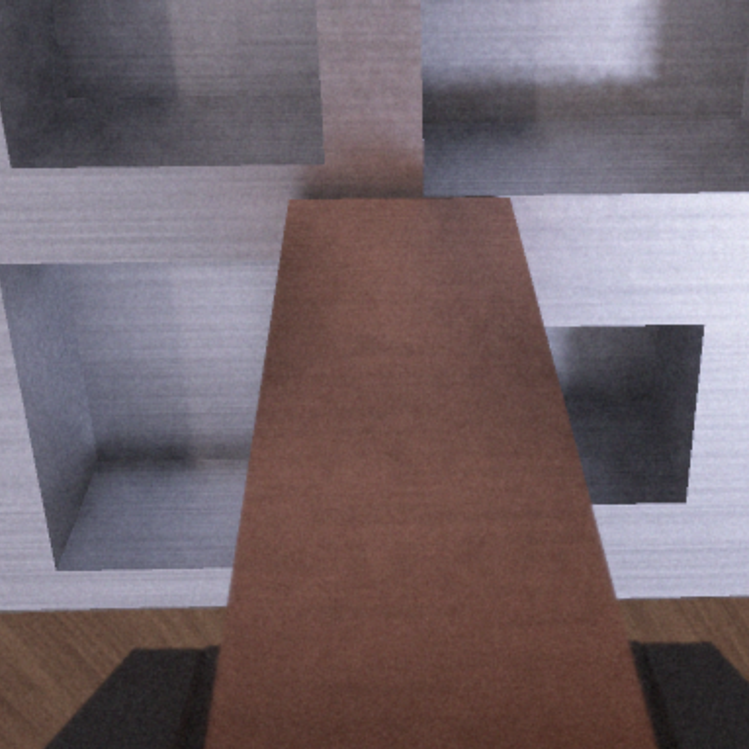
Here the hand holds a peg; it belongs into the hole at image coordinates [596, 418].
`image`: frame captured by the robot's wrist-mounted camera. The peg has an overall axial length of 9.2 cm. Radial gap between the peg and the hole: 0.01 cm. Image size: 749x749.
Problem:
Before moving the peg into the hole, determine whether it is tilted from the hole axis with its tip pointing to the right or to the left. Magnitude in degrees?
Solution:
Left, 1°
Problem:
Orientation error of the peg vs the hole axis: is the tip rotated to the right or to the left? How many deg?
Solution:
Left, 1°
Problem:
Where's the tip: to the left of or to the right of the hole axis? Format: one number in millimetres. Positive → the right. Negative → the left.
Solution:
-20
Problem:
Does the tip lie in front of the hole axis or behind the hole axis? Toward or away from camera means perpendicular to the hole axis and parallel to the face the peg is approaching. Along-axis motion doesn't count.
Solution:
In front
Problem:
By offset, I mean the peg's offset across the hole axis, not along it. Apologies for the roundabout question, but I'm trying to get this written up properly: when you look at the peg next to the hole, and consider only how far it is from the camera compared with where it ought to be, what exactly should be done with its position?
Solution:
Move it farther from the camera
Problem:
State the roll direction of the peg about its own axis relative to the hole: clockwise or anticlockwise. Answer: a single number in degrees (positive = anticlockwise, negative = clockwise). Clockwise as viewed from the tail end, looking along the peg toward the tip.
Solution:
-1
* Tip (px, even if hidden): (401, 300)
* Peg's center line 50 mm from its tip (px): (413, 540)
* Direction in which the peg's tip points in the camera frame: [-0.05, -0.56, 0.83]
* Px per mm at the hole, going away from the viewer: 7.7
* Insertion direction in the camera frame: [-0.03, -0.56, 0.83]
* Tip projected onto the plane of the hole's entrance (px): (401, 294)
